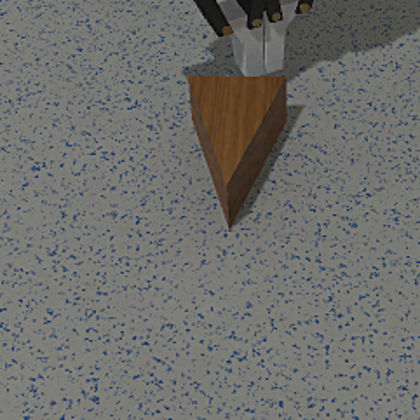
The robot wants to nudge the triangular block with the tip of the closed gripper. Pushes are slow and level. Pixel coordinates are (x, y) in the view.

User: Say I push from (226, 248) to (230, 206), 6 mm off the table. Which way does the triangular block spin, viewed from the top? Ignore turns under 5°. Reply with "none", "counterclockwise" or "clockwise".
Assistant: none
